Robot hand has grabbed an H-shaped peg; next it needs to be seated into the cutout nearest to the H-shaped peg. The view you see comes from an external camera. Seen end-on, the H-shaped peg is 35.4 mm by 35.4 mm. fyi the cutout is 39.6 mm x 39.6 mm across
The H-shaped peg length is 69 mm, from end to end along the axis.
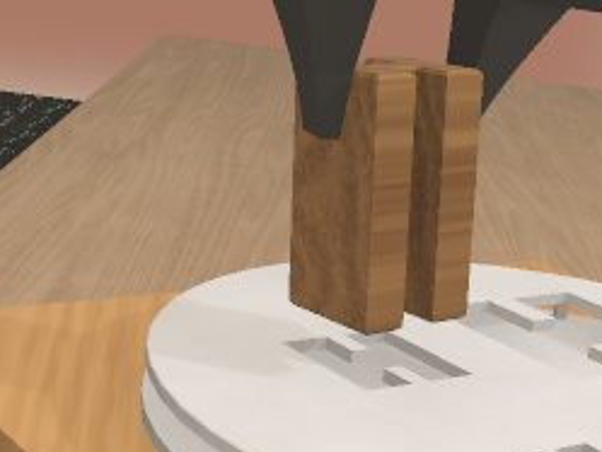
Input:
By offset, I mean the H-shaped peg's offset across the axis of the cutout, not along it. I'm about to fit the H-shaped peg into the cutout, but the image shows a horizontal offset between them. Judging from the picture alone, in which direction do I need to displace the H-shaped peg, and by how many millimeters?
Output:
Right, 1.9 mm.
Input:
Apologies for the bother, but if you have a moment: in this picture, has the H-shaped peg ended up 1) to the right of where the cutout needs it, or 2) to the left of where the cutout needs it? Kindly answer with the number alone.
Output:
2
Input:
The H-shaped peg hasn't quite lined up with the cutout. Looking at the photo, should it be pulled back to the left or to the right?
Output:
It should be pulled back to the right.
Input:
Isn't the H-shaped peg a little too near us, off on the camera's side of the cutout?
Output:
Yes
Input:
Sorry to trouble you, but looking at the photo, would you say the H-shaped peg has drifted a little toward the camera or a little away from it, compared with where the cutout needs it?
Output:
toward
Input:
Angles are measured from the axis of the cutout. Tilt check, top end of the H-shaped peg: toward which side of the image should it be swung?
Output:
Right
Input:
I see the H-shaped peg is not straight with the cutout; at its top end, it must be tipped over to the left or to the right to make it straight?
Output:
It must be tipped to the right.
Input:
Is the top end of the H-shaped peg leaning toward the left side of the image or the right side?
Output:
Left side
